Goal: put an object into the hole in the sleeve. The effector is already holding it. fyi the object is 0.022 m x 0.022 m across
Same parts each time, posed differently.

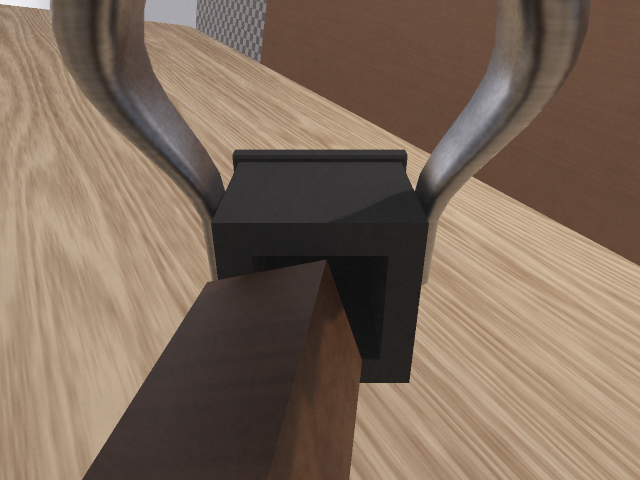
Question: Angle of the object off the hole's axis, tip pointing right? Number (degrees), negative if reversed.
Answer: 9
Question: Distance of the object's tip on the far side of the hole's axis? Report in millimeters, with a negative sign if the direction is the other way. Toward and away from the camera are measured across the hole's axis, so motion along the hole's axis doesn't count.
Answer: -3.1
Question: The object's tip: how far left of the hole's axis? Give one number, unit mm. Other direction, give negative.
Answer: 6.2
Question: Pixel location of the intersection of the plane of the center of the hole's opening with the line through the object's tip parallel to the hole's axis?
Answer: (288, 296)

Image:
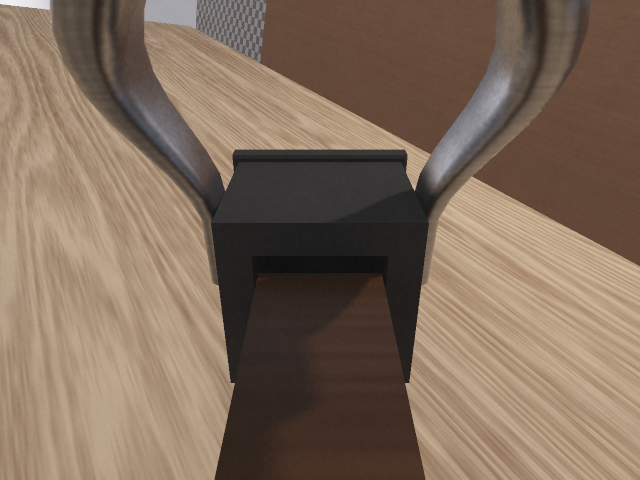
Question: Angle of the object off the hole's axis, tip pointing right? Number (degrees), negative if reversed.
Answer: 0
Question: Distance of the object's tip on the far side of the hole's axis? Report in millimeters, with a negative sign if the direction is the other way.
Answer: 0.0
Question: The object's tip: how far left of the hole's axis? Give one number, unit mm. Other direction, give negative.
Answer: 0.0
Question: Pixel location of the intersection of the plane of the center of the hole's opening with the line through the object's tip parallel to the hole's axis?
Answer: (320, 311)

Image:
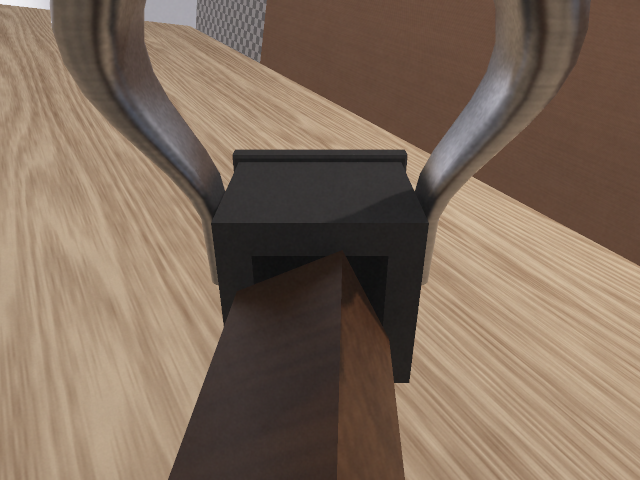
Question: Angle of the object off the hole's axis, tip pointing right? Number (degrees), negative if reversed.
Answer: 3
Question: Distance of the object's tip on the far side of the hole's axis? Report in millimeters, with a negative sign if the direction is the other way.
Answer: 0.0
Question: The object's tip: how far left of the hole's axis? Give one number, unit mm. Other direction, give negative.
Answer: 1.1
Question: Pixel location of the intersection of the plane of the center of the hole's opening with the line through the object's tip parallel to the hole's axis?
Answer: (314, 311)

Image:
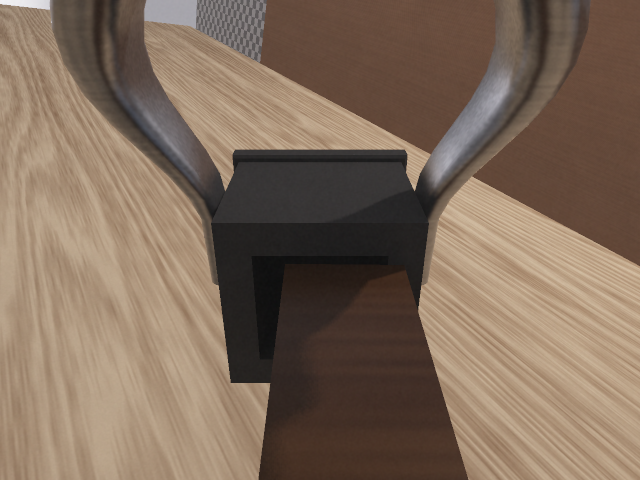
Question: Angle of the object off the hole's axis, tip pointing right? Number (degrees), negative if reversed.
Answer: 0
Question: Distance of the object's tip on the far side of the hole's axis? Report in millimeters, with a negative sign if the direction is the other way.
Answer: 0.4
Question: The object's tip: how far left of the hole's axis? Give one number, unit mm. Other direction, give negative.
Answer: -4.4
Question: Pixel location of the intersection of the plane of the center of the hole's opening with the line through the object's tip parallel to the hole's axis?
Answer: (342, 311)

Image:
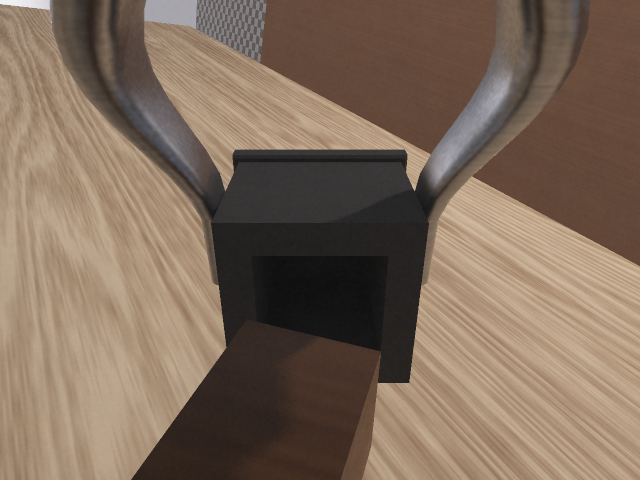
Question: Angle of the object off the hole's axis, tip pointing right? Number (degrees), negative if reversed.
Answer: 19
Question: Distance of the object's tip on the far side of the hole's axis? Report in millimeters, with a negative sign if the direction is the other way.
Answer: 2.4
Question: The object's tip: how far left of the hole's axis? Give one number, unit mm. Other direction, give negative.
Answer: 1.5
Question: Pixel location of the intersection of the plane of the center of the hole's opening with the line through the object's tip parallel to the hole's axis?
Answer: (312, 320)

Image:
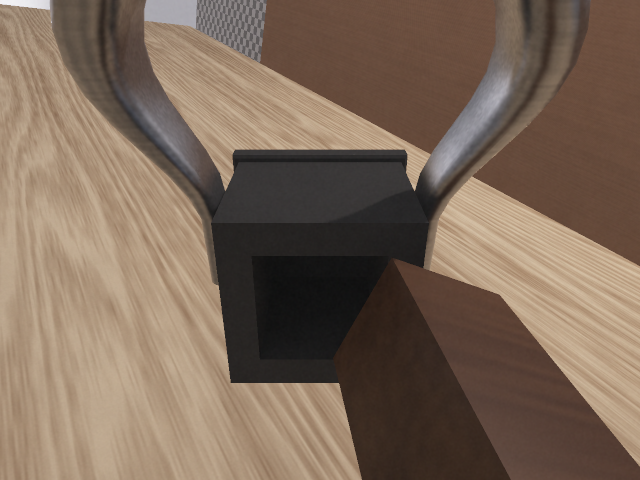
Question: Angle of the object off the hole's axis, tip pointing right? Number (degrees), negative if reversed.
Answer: -8
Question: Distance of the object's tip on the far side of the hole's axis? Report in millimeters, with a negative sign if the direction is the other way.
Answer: -0.9
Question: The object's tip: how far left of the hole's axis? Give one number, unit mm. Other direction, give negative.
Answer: -17.1
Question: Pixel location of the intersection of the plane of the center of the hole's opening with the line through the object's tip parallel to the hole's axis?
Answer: (407, 296)

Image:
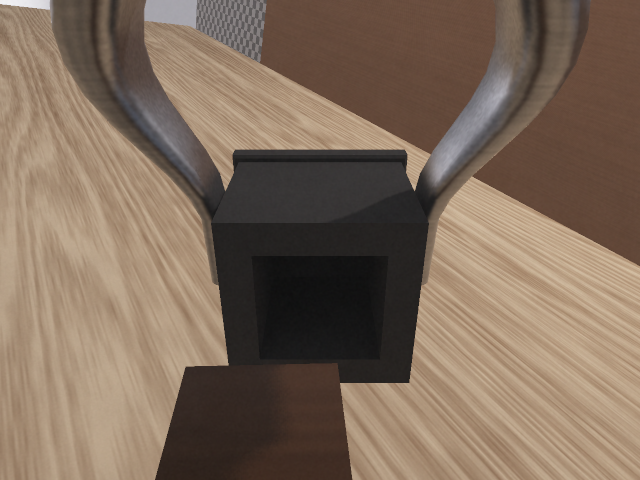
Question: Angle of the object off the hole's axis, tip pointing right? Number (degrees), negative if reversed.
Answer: -3
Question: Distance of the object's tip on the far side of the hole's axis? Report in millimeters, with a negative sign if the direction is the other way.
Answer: 4.1
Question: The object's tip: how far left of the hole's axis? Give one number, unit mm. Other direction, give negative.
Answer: 8.4
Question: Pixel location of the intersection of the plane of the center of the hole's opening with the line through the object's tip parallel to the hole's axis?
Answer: (276, 324)
